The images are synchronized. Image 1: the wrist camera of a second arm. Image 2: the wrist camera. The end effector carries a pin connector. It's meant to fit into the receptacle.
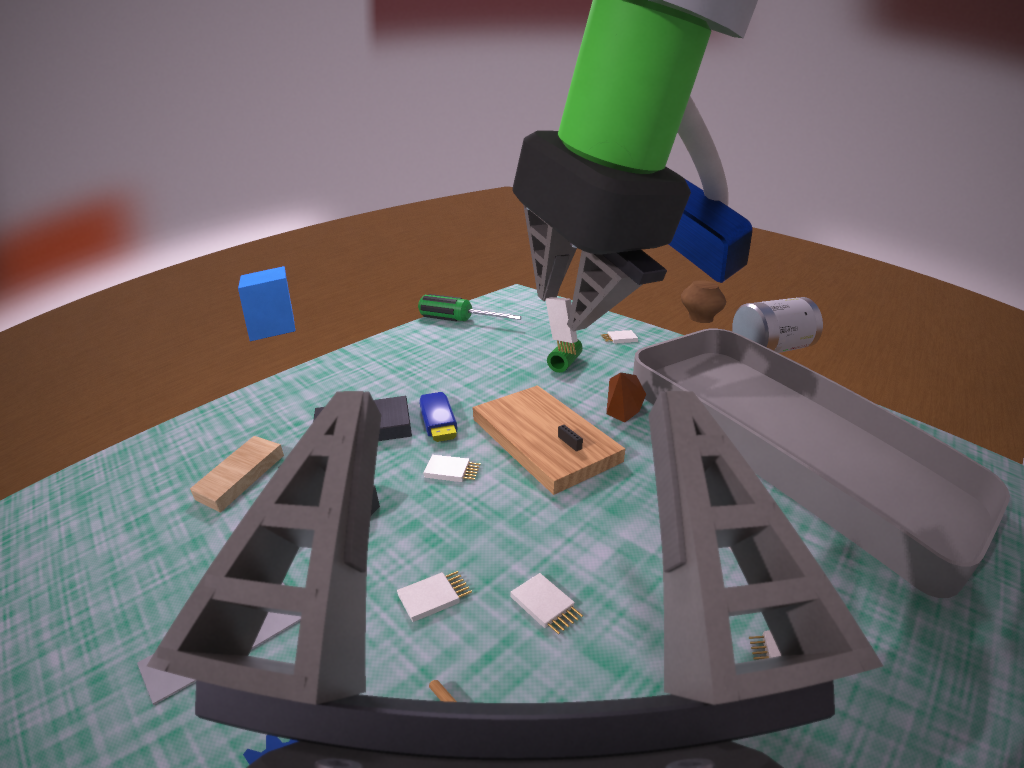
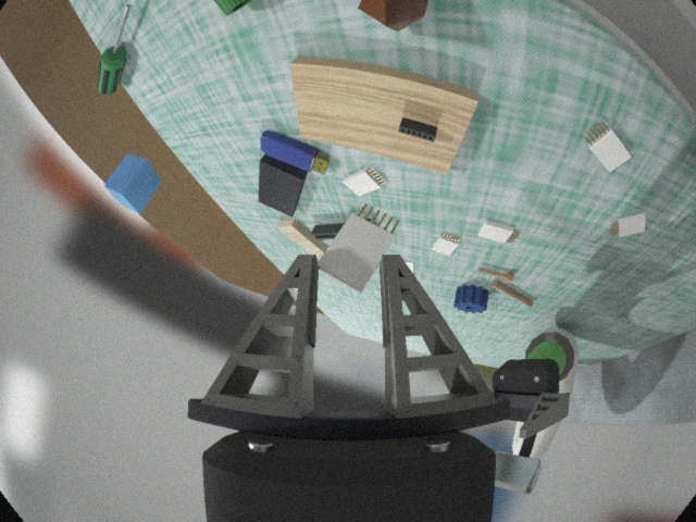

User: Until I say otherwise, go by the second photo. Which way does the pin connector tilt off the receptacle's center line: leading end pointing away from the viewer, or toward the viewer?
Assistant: toward
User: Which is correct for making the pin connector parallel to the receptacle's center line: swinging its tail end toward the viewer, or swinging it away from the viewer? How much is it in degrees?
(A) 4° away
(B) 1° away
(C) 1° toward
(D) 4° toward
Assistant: D
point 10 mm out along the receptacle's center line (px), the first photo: (571, 416)
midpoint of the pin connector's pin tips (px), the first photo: (567, 352)
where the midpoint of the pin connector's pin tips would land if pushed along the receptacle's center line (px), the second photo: (406, 133)
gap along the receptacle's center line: 46.5 mm
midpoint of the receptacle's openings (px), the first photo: (570, 431)
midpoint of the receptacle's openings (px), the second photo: (416, 134)
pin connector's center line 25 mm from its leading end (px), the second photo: (343, 271)
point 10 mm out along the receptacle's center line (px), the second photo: (413, 147)
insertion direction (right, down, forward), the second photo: [0.31, -0.86, 0.41]
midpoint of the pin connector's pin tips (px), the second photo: (382, 212)
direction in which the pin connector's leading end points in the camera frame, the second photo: [0.53, -0.79, 0.32]
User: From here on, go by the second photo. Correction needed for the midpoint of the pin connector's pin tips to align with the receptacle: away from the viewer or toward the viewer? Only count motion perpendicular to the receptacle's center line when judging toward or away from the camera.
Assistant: toward
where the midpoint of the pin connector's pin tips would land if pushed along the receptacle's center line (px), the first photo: (564, 428)
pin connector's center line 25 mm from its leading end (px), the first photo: (558, 304)
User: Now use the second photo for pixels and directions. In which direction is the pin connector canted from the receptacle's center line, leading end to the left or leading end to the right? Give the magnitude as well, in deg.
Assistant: right, 13°
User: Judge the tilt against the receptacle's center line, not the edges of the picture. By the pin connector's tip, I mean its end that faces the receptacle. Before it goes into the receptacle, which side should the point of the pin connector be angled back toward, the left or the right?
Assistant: It should be angled back toward the left.
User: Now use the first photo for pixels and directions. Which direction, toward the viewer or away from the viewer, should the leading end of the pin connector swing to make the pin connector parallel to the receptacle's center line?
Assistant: away
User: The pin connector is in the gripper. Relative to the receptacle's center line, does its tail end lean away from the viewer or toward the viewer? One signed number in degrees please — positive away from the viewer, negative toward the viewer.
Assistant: +9
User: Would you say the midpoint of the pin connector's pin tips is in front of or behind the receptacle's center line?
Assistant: behind
